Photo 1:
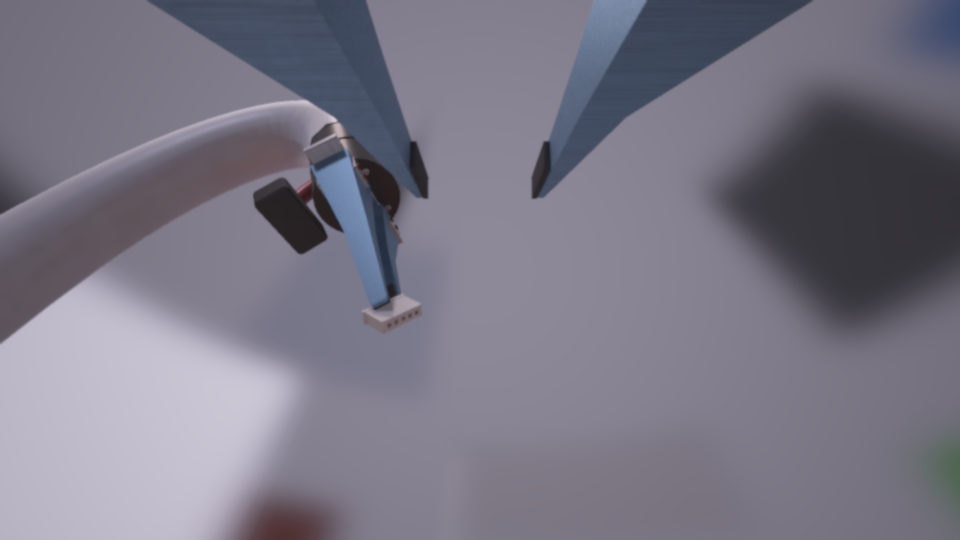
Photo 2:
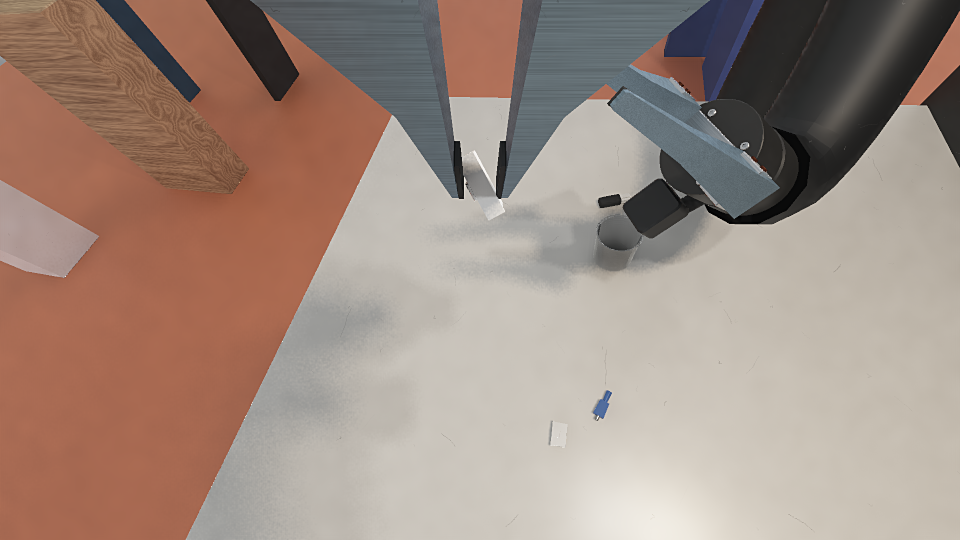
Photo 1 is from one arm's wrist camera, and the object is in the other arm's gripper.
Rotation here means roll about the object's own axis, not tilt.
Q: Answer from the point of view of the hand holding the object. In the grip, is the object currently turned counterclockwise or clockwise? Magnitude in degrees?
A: Counterclockwise, 29°
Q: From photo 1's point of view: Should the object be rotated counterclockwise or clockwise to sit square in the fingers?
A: Counterclockwise
